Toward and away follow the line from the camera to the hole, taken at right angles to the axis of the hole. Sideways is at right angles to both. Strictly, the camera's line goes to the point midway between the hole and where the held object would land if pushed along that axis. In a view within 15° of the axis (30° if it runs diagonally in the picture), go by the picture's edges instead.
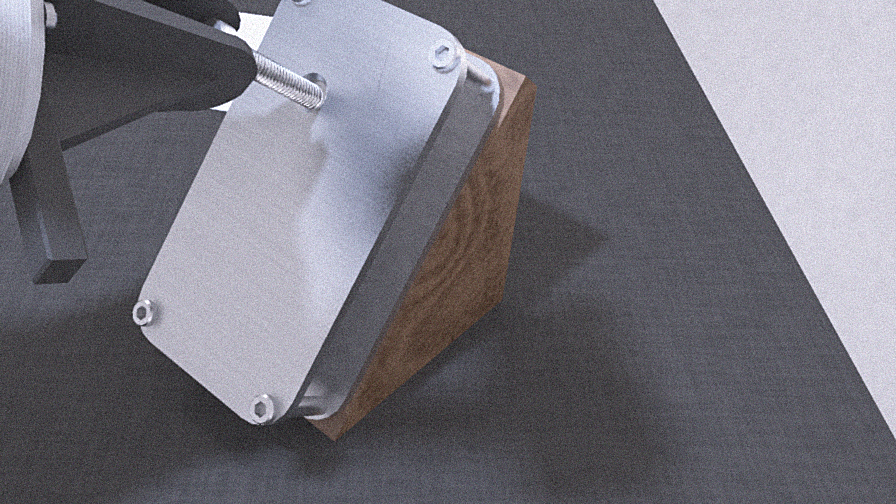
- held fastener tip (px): (313, 98)
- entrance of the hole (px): (310, 92)
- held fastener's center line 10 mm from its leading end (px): (286, 83)
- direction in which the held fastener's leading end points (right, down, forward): [0.47, 0.17, 0.87]
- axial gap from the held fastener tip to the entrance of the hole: 0.3 mm
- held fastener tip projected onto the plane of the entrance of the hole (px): (314, 98)

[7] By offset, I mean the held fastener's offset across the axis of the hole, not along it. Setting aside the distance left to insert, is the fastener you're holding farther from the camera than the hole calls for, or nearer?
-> Nearer

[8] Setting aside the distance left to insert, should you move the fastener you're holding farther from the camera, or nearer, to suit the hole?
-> Farther

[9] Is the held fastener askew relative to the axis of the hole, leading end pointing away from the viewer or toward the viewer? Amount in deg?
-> toward, 3°

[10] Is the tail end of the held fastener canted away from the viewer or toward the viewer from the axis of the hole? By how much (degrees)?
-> away, 3°
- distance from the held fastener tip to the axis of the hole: 2.0 mm
